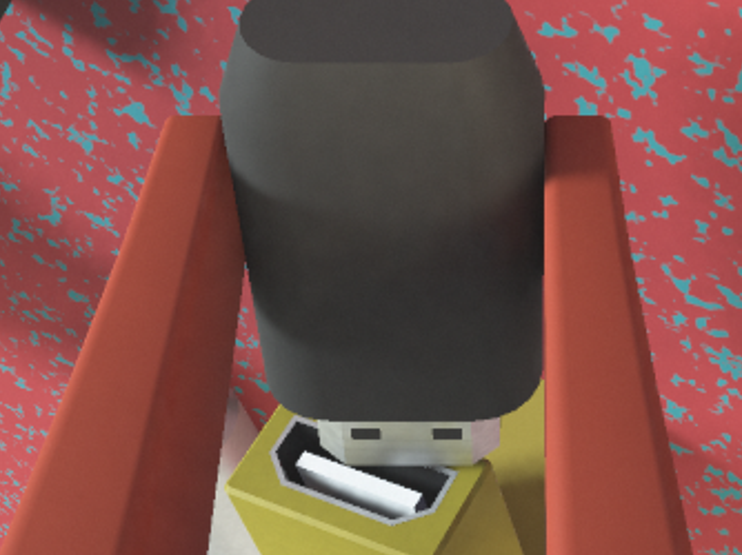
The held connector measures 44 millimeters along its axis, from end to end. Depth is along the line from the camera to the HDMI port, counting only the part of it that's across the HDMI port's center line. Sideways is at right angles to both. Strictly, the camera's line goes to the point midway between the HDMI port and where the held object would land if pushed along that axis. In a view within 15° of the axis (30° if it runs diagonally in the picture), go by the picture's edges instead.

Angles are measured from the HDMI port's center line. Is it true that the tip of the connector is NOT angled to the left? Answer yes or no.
no

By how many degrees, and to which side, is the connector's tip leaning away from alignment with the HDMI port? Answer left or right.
10 degrees, left

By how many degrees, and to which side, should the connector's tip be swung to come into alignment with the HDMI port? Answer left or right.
10 degrees, right

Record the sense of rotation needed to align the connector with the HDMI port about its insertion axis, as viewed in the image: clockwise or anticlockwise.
clockwise

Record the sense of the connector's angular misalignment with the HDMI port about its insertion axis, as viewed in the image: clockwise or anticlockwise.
anticlockwise

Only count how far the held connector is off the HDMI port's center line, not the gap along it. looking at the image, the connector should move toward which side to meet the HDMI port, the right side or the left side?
the left side

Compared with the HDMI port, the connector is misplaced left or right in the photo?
Right

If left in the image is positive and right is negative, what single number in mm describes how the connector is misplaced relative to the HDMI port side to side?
-5 mm
